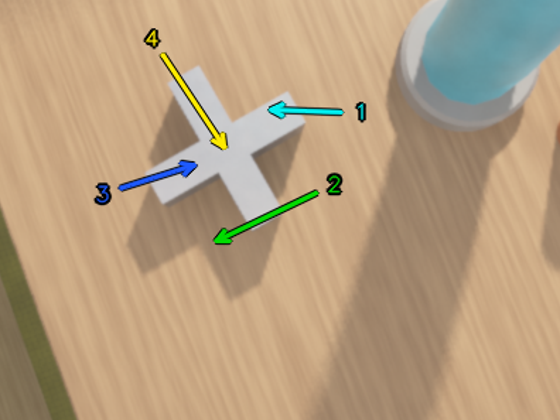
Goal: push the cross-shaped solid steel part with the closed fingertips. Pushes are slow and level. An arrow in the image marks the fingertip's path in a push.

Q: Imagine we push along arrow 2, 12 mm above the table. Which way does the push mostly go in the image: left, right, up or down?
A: left

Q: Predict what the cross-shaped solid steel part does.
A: It slides, and turns clockwise by about 40° (seen from above).
